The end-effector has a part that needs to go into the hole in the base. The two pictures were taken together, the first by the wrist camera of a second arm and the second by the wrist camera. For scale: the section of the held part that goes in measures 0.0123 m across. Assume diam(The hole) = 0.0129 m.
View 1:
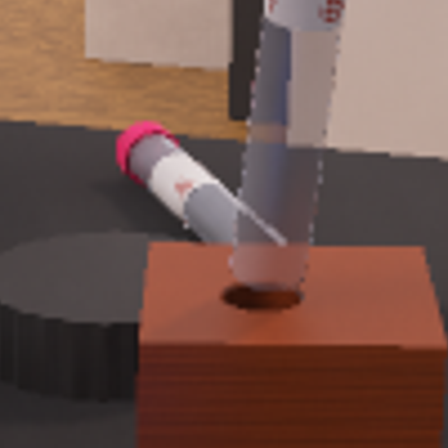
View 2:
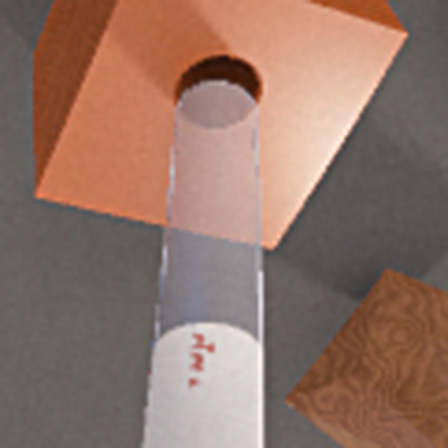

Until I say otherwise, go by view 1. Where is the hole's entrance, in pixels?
[262, 295]

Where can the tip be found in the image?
[267, 274]

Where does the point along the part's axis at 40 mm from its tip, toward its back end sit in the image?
[298, 51]

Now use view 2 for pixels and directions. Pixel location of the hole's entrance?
[218, 92]

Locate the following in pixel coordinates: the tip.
[217, 110]

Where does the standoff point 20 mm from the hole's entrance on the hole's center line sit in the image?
[242, 177]

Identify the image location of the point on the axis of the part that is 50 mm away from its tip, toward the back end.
[206, 384]

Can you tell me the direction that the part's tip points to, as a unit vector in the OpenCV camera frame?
[0.13, -0.57, 0.81]

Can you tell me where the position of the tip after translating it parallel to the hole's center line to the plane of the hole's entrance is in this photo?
[212, 95]

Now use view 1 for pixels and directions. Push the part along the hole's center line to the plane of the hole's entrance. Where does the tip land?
[266, 296]

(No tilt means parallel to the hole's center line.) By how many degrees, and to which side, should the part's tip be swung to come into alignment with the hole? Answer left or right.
5 degrees, right

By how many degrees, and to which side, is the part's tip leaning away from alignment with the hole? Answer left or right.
5 degrees, left

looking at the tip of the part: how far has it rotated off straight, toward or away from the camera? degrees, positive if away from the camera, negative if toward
+9°

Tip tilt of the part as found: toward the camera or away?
As found, the tip is tilted 9° away from the camera.

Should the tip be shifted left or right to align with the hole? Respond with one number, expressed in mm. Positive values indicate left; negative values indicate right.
1
